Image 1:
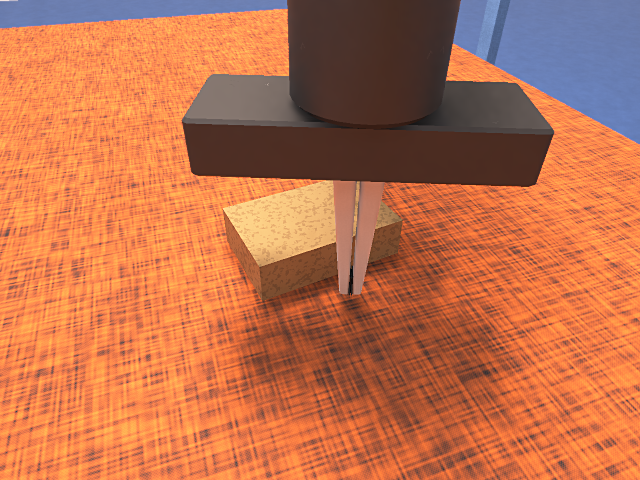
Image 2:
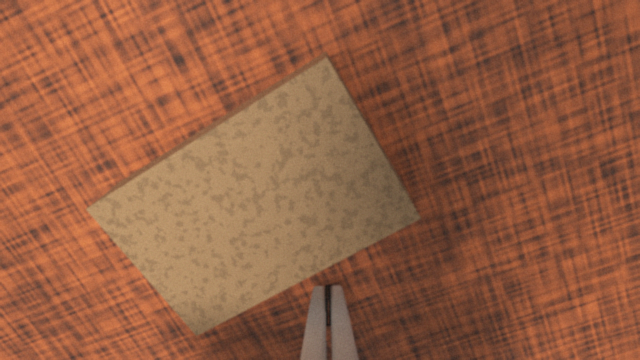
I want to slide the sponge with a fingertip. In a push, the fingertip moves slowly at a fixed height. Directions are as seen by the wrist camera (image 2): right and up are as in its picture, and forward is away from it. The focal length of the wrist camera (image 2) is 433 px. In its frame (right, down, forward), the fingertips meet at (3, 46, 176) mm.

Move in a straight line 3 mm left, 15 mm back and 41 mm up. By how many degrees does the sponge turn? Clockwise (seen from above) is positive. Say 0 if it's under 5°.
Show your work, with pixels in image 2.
The push goes from (327, 293) to (320, 195).
In image 2, it goes mostly up.
The center of mass is at (259, 198). Projected to the push's height, it's at (261, 192).
The push's line passes right of the center of mass.
Pushing up, right of the center of mass, turns it counterclockwise.
Answer: -23

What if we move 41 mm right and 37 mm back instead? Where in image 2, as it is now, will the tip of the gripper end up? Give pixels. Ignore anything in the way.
(459, 324)

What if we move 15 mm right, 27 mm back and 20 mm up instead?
(374, 257)

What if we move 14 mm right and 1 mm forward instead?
(363, 293)
